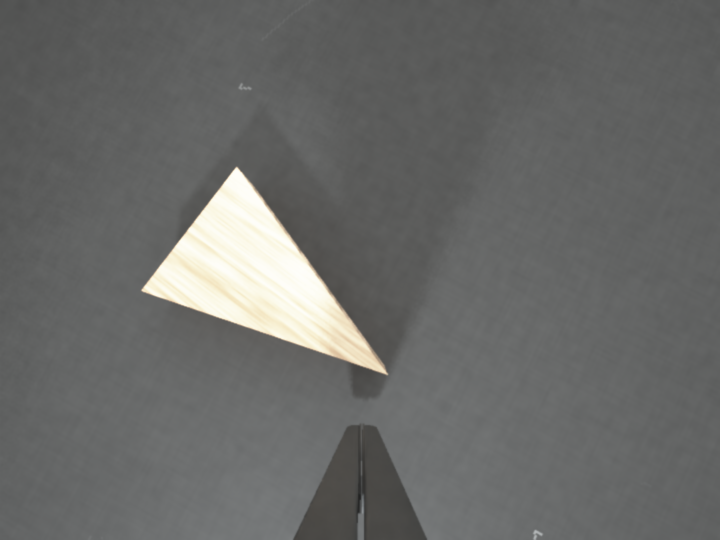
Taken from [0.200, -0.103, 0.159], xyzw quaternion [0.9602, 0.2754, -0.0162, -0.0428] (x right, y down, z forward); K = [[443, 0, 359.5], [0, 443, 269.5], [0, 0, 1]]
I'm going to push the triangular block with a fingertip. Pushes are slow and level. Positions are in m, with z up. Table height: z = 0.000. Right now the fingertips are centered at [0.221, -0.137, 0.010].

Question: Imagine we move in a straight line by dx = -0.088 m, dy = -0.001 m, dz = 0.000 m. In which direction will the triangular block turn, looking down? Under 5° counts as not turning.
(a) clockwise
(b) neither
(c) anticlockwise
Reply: b
